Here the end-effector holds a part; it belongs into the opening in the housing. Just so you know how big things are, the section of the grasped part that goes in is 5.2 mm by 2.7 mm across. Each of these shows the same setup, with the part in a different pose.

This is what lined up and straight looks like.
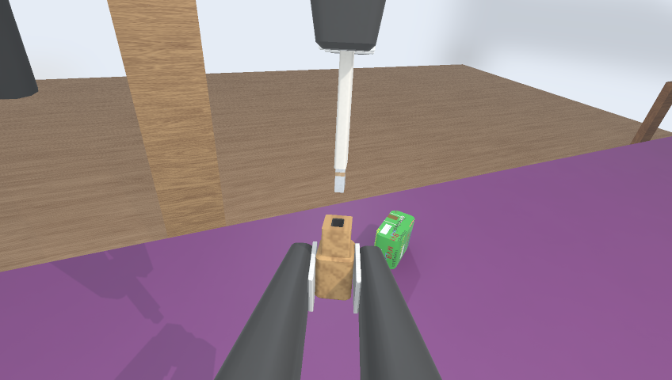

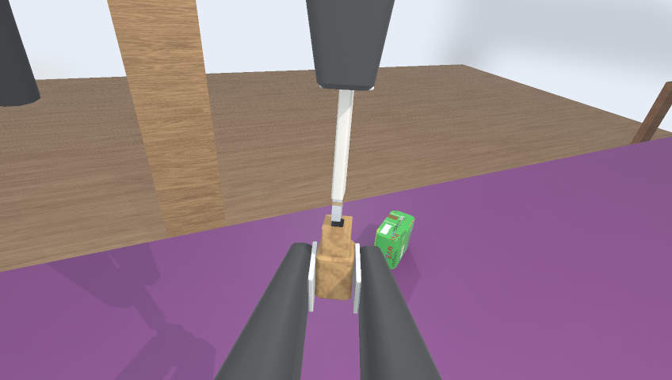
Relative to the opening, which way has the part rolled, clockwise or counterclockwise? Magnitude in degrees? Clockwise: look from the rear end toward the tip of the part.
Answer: clockwise, 2°

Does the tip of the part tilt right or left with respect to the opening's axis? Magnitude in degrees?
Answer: left, 1°
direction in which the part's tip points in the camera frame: [-0.07, 0.94, 0.32]

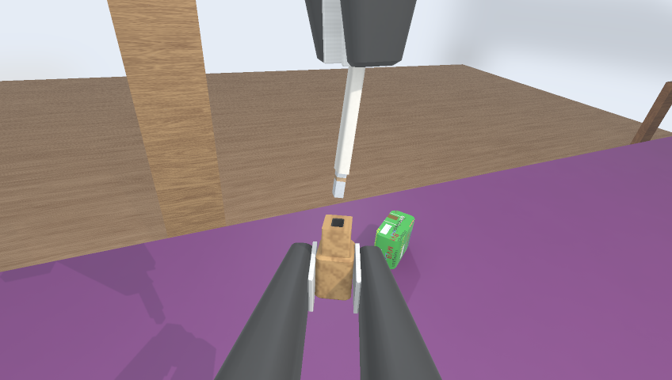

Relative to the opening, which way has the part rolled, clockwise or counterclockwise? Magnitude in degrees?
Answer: counterclockwise, 12°

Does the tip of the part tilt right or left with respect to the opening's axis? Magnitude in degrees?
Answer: left, 5°
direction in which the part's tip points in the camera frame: [-0.14, 0.96, 0.24]

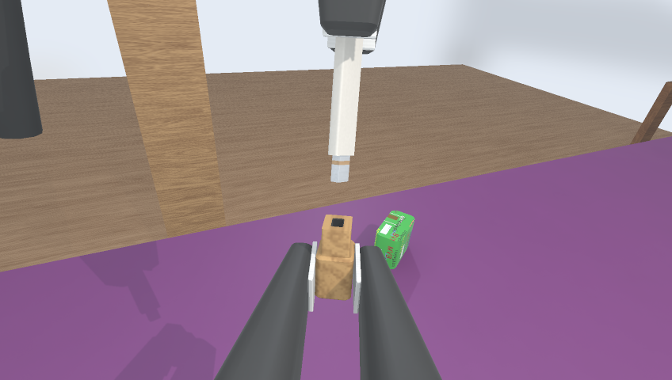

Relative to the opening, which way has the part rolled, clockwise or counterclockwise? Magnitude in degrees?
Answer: clockwise, 30°

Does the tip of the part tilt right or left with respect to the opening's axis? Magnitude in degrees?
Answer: left, 1°
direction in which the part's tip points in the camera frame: [-0.07, 0.98, 0.18]

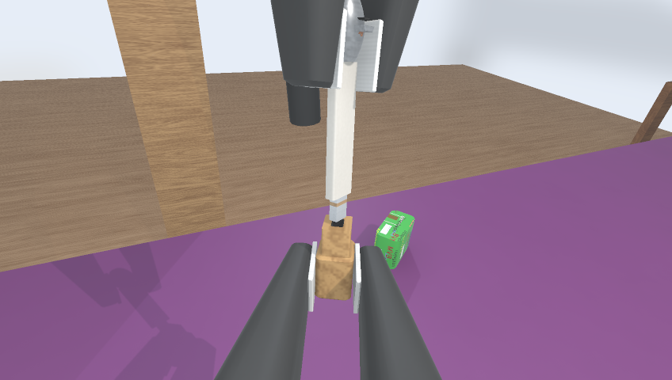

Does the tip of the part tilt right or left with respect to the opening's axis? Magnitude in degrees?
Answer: right, 1°
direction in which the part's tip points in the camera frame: [-0.03, 0.93, 0.36]

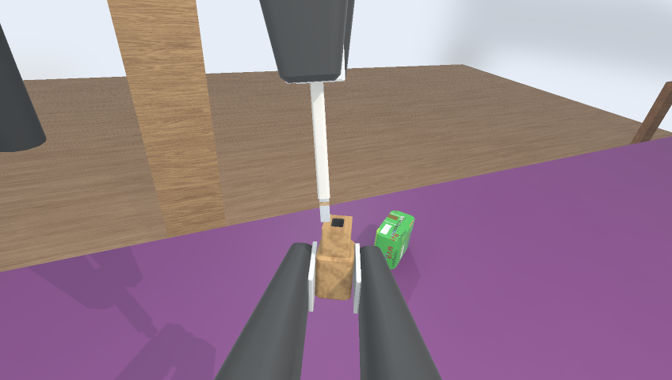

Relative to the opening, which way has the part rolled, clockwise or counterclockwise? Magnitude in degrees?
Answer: counterclockwise, 7°

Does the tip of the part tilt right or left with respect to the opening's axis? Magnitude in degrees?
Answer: right, 6°
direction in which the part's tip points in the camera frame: [0.05, 0.95, 0.30]

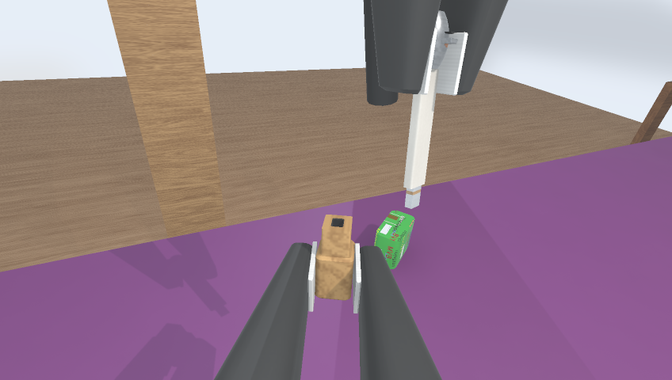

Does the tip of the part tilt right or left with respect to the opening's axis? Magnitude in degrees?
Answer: right, 1°
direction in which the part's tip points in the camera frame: [-0.03, 0.94, 0.33]

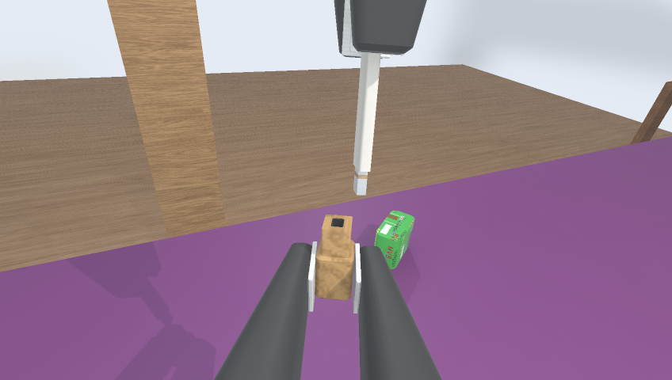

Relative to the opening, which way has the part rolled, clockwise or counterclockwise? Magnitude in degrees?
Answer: counterclockwise, 13°

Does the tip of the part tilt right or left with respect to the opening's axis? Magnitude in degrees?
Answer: 0°
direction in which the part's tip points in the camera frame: [-0.06, 0.95, 0.31]
